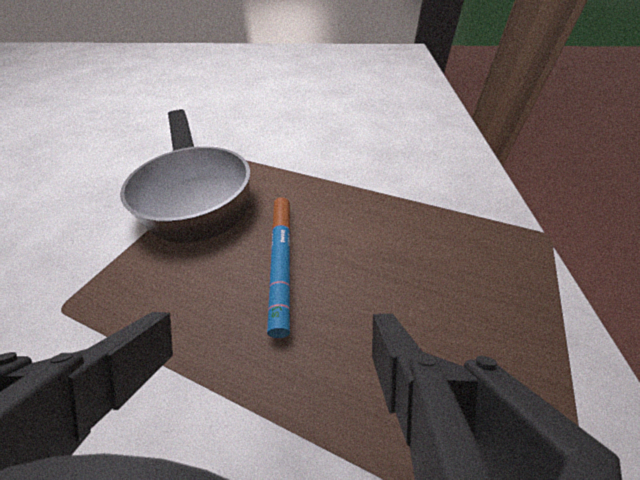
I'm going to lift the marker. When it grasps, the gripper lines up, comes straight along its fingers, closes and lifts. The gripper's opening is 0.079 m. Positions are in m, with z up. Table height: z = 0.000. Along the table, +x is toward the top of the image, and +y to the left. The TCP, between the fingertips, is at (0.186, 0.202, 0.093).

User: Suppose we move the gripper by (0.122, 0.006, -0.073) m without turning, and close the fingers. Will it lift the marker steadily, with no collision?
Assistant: No.

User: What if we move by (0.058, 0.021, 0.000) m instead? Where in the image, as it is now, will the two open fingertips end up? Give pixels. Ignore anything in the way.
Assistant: (169, 230) and (318, 230)

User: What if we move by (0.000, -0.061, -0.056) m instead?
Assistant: (325, 380) and (474, 382)

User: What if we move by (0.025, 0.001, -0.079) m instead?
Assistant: (229, 351) and (351, 352)

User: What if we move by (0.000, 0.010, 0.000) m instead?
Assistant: (147, 333) and (347, 335)
